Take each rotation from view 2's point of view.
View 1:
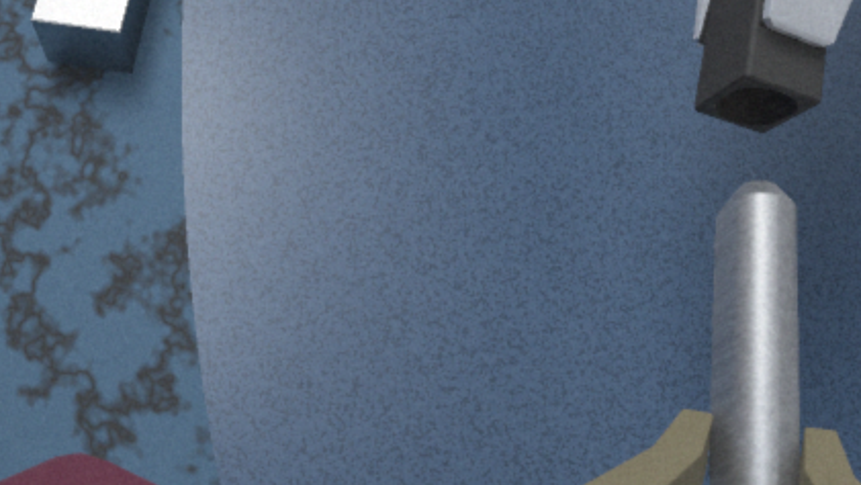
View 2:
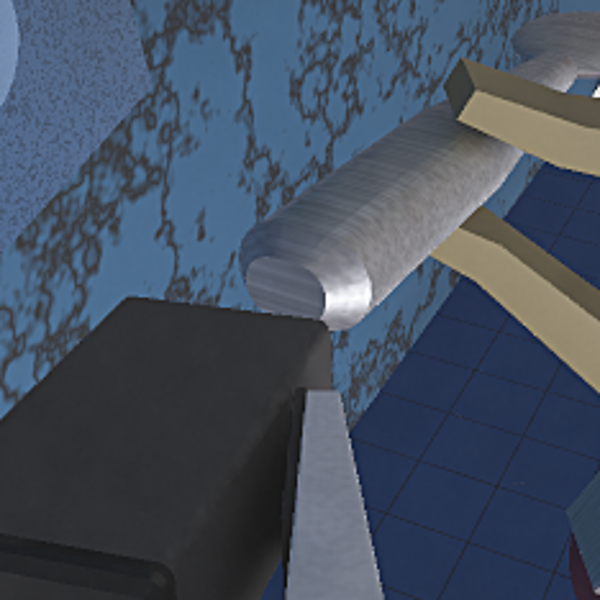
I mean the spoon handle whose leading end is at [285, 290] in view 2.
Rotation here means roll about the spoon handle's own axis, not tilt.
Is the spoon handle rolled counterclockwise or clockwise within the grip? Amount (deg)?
24° counterclockwise
